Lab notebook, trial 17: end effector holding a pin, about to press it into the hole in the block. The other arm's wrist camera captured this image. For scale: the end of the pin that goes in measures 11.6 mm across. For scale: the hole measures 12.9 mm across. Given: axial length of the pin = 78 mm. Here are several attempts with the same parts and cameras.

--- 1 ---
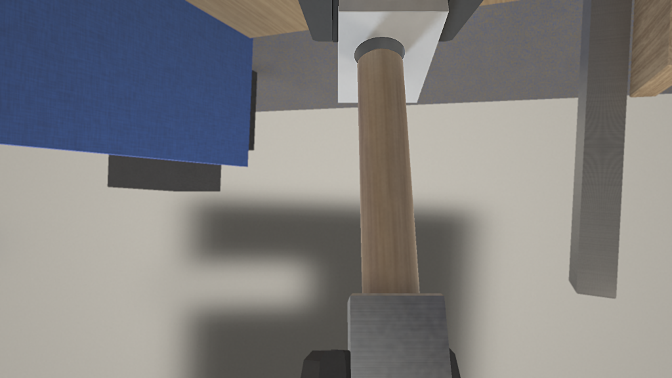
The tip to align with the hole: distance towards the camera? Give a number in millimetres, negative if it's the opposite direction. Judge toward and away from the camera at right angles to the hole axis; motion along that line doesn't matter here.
0.0
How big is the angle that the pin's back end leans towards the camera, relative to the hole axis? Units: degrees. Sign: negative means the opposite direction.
0
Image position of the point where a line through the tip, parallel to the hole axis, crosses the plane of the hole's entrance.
(379, 54)
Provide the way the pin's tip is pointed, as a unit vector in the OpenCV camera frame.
[0.00, -0.94, 0.34]

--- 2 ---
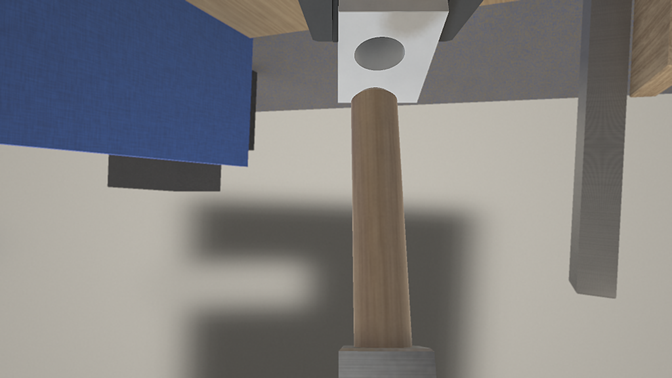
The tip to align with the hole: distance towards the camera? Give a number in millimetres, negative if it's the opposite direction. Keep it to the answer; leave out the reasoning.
2.4
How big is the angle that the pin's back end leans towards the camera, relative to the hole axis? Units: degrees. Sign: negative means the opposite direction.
0
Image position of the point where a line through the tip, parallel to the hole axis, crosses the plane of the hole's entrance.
(372, 61)
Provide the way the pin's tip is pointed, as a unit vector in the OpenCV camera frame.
[0.00, -0.94, 0.35]

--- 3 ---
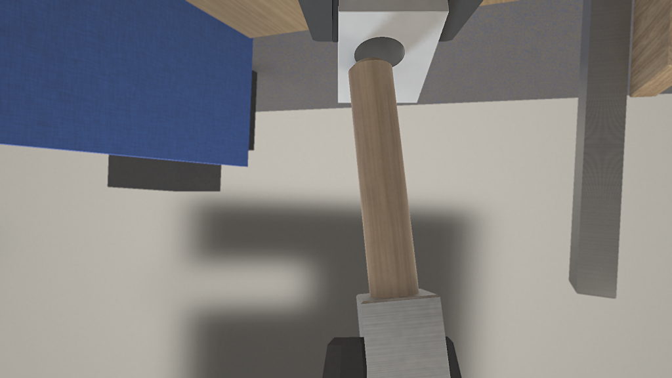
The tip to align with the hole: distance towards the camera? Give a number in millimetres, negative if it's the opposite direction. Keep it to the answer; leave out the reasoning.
2.7
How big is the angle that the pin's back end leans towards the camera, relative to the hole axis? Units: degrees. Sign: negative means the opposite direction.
-11
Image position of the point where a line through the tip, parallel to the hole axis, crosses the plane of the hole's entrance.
(369, 62)
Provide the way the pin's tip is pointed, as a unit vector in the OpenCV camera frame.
[-0.09, -0.98, 0.17]

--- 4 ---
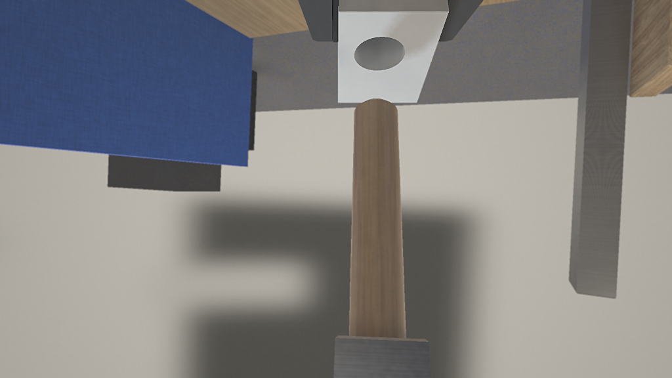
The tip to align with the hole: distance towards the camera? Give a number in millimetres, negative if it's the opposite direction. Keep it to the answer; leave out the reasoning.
8.9
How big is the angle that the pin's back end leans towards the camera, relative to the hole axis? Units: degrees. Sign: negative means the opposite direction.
6
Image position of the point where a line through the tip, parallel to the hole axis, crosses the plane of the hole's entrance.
(374, 76)
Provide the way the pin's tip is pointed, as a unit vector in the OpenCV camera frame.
[0.04, -0.90, 0.43]

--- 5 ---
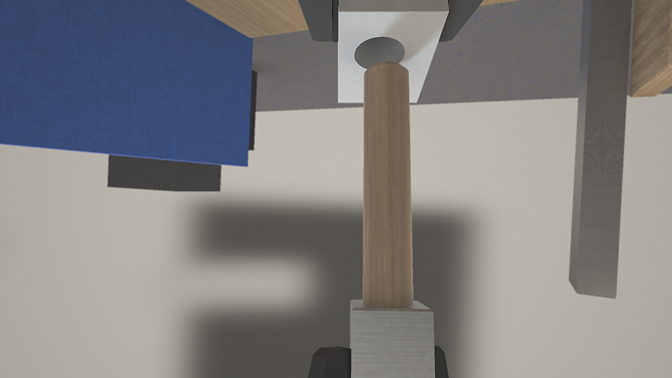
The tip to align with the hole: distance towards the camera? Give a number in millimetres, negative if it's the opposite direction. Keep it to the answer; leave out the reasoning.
2.1
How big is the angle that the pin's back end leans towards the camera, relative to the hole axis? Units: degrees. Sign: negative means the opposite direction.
-10
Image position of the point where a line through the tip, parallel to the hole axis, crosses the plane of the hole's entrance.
(385, 59)
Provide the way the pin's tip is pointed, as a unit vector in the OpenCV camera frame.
[0.01, -0.99, 0.17]

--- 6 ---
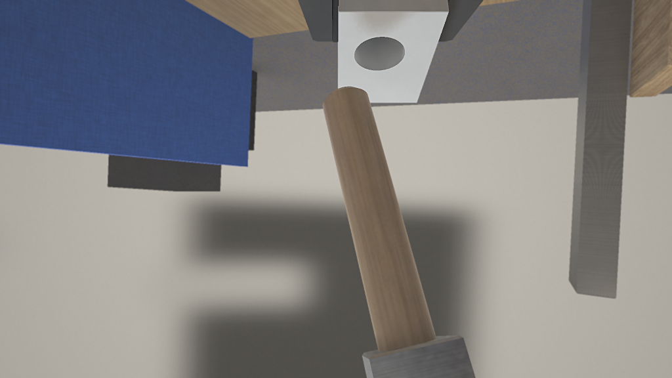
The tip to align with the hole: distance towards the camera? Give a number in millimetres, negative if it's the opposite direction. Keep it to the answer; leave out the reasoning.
0.5
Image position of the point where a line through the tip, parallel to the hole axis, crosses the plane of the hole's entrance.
(343, 57)
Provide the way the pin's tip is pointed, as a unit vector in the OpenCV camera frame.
[-0.20, -0.91, 0.35]

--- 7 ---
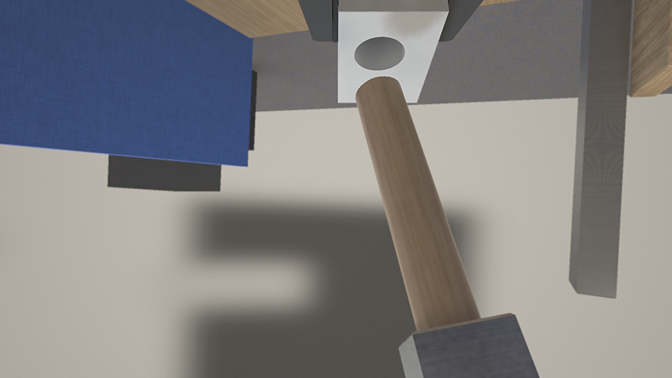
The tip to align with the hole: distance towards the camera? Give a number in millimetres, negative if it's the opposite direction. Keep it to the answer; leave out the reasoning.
1.1
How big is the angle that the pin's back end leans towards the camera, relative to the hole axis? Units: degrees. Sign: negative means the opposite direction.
7
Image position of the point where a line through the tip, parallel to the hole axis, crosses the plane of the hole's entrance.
(375, 57)
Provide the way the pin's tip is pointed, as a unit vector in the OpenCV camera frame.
[-0.18, -0.86, 0.47]

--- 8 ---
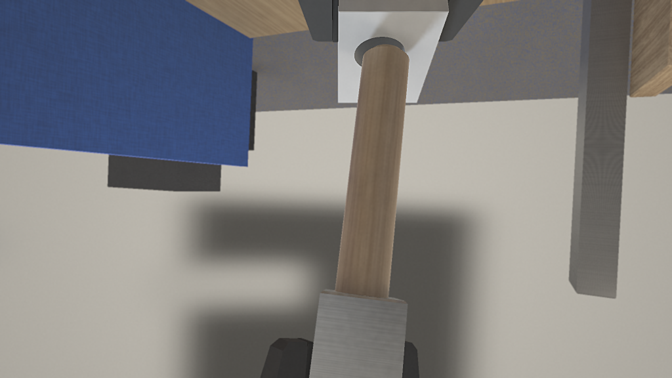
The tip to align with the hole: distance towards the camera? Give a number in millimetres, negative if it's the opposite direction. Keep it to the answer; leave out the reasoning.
-1.6
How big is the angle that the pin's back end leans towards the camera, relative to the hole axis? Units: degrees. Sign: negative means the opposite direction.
-6
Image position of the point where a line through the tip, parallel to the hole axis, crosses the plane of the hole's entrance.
(386, 49)
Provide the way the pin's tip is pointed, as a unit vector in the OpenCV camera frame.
[0.12, -0.97, 0.23]
